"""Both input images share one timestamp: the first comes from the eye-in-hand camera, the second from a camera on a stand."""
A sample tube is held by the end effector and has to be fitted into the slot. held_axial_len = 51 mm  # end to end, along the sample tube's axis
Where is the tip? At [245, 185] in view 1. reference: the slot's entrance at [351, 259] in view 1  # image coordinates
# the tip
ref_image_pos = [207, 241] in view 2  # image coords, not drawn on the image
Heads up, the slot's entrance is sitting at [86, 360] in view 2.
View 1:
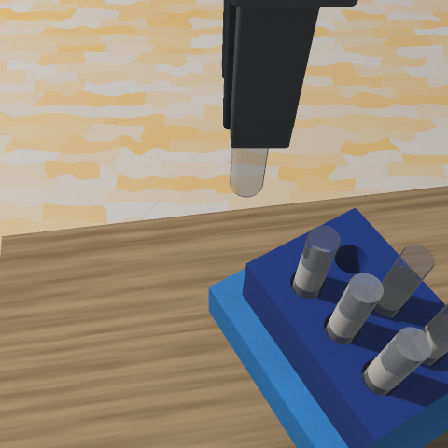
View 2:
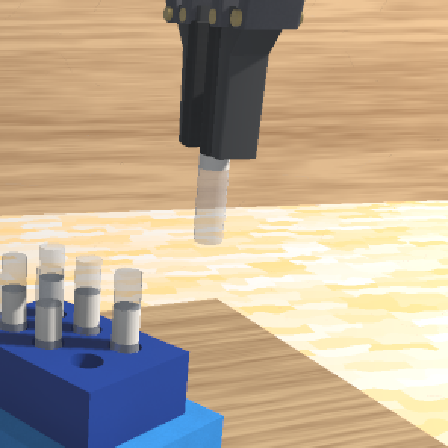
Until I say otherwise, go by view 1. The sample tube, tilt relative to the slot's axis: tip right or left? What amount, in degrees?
left, 0.1 degrees
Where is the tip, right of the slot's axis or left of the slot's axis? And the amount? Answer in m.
left, 0.0387 m
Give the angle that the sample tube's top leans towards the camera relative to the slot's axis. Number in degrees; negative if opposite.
-0.6
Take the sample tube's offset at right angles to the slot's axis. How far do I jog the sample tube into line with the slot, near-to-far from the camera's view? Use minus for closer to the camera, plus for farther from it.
+13.9 mm
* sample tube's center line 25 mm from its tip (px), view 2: [213, 169]
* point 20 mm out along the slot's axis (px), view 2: [88, 306]
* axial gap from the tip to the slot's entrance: 0.0414 m
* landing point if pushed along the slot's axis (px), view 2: [198, 352]
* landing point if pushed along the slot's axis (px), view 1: [238, 260]
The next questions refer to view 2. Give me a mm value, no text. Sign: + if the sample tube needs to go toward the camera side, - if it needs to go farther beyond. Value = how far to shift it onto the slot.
14.6
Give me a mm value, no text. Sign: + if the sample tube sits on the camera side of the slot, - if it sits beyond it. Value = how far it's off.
-14.6
